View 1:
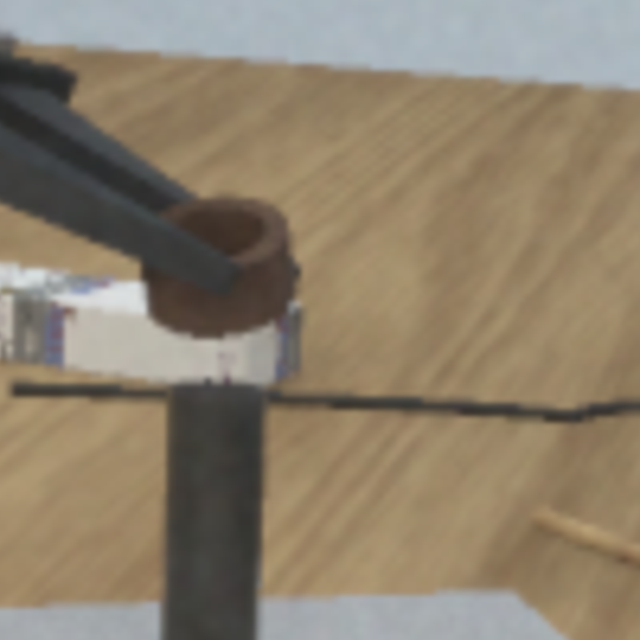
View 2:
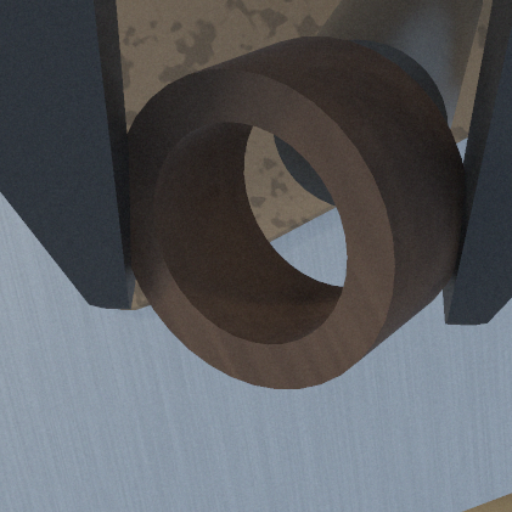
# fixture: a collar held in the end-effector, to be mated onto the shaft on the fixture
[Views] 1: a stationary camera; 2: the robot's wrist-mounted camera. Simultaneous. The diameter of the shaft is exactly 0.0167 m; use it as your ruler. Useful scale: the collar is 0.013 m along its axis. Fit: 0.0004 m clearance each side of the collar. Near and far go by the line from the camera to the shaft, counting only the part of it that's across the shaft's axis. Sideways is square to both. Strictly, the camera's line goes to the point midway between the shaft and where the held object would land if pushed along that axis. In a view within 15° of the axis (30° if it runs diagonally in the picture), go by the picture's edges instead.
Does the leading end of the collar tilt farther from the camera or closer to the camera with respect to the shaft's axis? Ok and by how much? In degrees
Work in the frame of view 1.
Farther, 19.2°

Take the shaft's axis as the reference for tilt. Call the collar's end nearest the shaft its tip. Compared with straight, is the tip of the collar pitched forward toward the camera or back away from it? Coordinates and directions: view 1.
The tip is pitched back away from the camera.

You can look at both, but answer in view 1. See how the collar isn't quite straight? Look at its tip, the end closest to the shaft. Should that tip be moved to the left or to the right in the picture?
Left

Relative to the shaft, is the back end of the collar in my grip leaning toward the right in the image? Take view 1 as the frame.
No

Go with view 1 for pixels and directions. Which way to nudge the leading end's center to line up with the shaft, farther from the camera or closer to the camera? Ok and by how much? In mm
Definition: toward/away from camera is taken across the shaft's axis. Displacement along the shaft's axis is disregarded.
0 mm
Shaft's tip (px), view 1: (218,390)
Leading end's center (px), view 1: (221,299)
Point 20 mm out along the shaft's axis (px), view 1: (221,272)
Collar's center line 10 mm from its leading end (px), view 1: (214,247)
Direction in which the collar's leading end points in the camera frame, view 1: [0.07, 0.81, 0.58]
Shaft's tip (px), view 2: (358,128)
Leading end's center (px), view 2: (330,188)
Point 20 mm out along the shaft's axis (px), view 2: (321,208)
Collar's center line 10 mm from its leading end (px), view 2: (264,226)
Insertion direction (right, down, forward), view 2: [0.21, -0.46, 0.86]
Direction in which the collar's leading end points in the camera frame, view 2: [0.54, -0.38, 0.75]
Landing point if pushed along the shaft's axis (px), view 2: (358,129)
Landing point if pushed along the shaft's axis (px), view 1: (218,390)
